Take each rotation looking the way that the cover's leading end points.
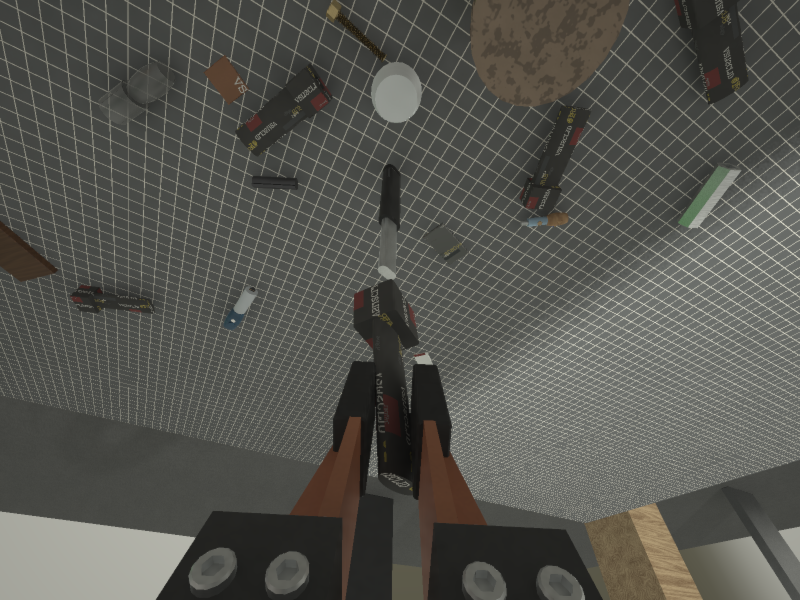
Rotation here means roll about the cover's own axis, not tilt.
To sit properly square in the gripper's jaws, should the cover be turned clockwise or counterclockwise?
Clockwise
